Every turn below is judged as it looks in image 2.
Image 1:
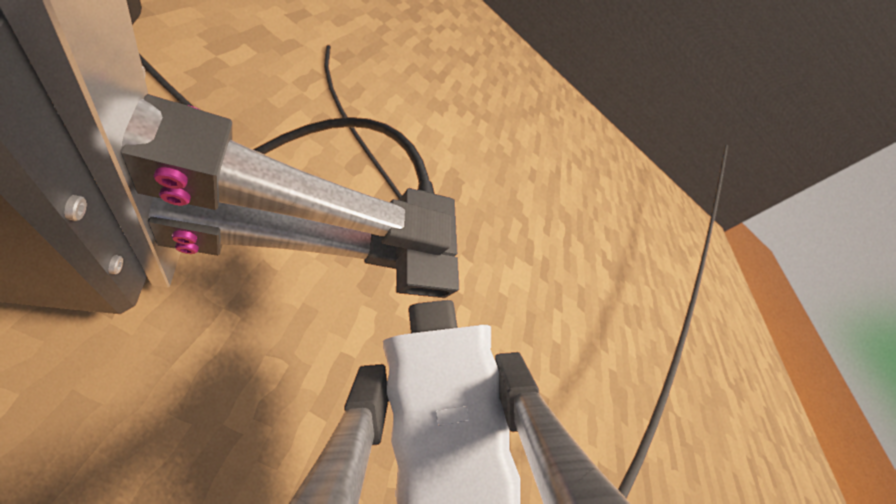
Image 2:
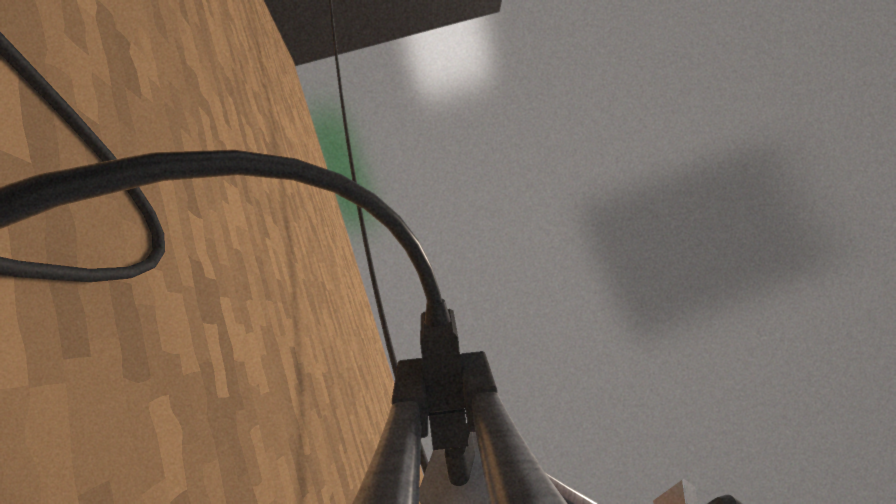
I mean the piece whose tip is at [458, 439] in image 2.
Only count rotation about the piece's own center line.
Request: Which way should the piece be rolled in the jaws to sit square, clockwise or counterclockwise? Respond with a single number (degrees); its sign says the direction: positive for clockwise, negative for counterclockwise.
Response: 9
